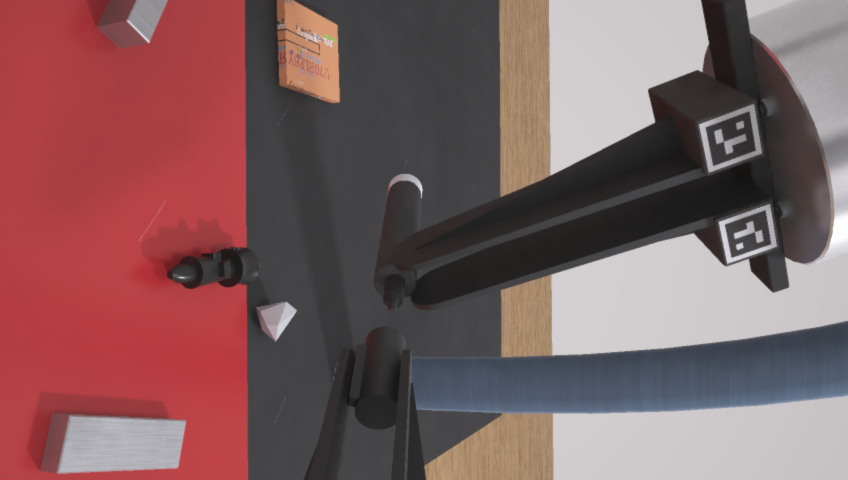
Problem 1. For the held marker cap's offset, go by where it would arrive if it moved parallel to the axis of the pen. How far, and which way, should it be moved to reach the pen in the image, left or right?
0.7 mm right
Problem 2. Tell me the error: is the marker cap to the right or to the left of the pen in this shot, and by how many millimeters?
To the left, 0.7 millimeters
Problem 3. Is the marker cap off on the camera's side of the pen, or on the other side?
the camera's side
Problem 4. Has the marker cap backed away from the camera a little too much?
No
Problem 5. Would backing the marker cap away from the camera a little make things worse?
No
